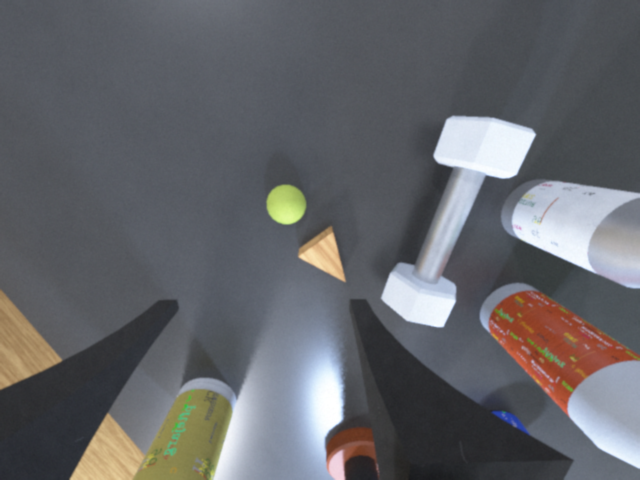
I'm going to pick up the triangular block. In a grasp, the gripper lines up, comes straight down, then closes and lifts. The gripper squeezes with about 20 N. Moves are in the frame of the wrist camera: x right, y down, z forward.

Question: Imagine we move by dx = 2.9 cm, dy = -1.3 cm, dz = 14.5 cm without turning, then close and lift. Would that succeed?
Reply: Yes.

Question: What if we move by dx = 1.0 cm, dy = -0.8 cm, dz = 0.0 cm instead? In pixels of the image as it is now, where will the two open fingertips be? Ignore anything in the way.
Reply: (200, 285) and (371, 284)

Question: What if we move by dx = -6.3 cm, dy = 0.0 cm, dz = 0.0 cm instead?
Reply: (29, 304) and (203, 303)

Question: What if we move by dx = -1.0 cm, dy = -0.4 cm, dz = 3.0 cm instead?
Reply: (189, 283) and (324, 282)
